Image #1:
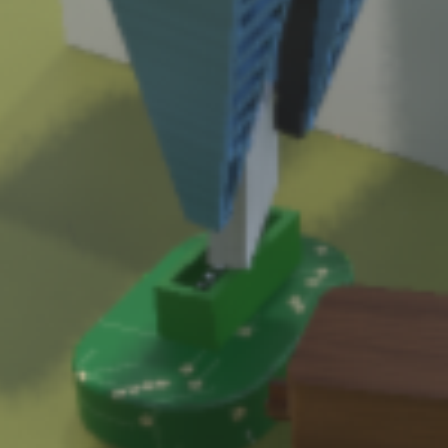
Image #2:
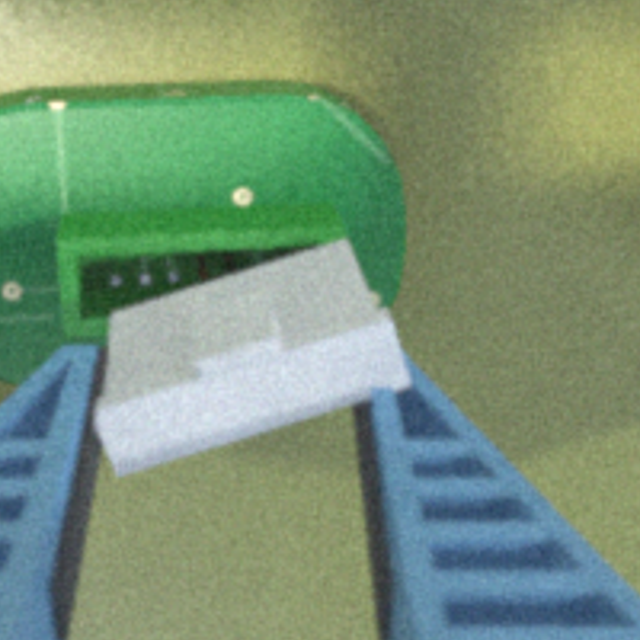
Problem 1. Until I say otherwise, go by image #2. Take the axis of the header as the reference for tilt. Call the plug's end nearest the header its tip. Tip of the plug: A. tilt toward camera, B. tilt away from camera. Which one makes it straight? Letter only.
B
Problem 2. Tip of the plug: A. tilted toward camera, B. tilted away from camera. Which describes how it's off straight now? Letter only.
A
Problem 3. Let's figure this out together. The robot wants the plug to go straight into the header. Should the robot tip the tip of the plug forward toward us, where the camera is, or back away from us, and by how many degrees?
Back away from us, 3 degrees.
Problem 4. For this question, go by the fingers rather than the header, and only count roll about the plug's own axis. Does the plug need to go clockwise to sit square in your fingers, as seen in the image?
Yes
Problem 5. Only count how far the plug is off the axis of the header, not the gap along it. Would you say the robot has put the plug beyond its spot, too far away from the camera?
Yes
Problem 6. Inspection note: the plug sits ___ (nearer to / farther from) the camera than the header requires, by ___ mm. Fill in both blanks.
Farther from, 1.5 mm
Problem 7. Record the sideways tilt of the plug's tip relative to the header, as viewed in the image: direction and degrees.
Right, 2°
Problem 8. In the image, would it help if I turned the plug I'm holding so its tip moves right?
No
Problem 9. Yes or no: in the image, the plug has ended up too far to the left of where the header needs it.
No
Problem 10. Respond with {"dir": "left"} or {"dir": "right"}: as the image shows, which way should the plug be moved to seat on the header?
{"dir": "left"}
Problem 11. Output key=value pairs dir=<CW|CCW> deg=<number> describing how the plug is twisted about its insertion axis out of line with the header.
dir=CCW deg=17
